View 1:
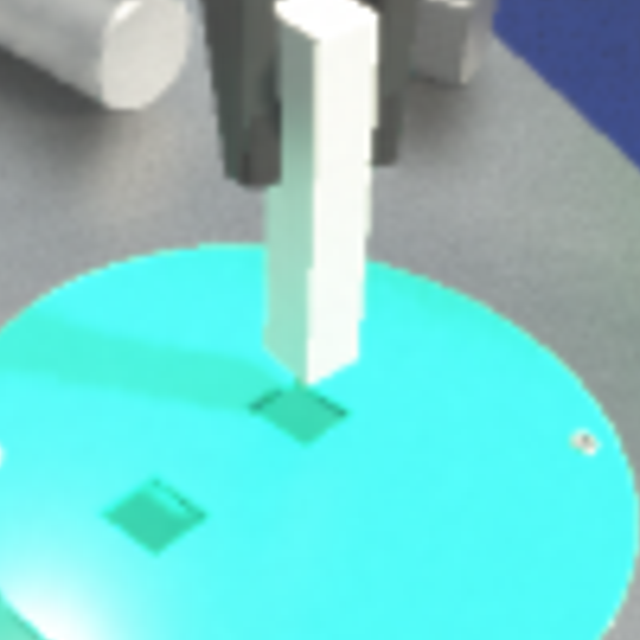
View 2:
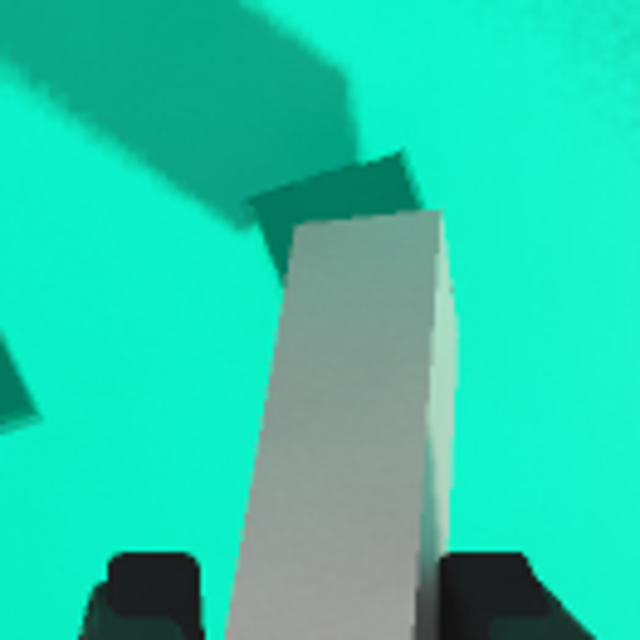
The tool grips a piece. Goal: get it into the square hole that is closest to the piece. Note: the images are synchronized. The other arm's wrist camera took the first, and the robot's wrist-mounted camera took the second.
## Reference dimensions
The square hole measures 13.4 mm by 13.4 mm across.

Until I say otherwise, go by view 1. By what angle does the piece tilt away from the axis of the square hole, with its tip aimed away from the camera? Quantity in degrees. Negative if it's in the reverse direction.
+5
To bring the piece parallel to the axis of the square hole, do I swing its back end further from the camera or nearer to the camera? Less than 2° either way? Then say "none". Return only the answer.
further
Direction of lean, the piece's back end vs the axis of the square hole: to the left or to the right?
left
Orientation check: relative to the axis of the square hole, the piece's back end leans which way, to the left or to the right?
left
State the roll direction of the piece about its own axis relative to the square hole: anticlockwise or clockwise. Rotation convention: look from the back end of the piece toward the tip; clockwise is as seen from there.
clockwise
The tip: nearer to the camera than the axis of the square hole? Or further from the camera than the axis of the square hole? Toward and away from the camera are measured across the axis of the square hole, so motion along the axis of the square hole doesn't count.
further
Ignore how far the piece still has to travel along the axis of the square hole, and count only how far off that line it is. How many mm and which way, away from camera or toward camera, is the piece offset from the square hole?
2.9 mm away from the camera.
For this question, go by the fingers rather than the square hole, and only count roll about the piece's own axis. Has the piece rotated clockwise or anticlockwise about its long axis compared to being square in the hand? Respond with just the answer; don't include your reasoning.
anticlockwise
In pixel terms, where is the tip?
(310, 355)
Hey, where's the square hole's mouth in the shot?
(301, 409)
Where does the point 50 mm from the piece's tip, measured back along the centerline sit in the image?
(319, 121)
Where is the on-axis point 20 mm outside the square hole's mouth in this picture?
(314, 321)
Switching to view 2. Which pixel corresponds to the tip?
(377, 278)
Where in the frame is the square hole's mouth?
(348, 247)
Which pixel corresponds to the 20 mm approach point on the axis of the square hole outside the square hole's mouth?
(360, 361)
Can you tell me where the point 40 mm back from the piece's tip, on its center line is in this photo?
(346, 565)
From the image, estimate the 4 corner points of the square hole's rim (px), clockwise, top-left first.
(248, 205), (399, 155), (445, 288), (298, 334)
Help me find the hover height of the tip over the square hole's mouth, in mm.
10.3 mm
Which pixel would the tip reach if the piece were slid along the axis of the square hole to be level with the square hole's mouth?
(370, 222)
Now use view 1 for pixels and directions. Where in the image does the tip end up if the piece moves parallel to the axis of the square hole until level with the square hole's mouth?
(303, 399)
